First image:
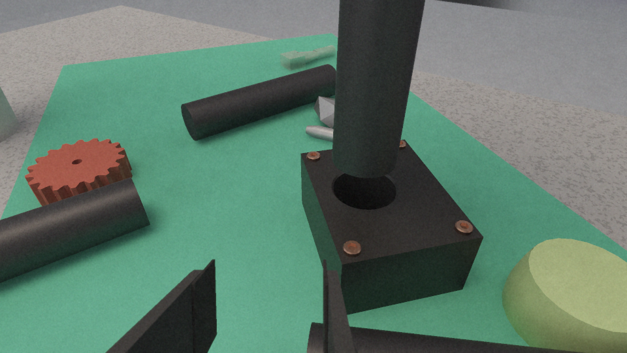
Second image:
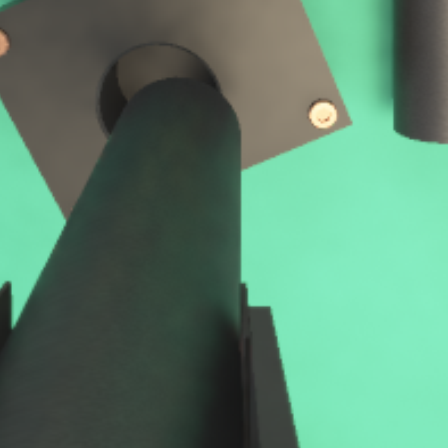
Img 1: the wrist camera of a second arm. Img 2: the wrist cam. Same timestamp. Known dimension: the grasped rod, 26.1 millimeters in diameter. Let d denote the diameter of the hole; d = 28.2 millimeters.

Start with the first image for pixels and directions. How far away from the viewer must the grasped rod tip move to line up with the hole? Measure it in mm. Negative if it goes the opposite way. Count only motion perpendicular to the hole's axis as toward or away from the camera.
+5.7

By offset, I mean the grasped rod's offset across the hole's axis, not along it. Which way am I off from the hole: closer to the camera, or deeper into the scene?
Closer to the camera.

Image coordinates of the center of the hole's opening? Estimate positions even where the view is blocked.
(364, 187)

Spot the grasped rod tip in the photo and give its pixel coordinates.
(364, 158)

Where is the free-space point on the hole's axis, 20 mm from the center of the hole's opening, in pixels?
(368, 149)

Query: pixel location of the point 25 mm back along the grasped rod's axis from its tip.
(370, 102)

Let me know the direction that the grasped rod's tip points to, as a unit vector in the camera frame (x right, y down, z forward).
[-0.01, 0.80, 0.60]

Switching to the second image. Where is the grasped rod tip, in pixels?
(179, 137)

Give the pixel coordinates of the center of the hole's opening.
(159, 105)

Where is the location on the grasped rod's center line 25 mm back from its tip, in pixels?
(168, 180)

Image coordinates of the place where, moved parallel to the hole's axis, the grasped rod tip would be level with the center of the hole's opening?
(183, 111)

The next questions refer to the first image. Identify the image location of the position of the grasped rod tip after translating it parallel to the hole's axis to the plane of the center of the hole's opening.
(360, 194)
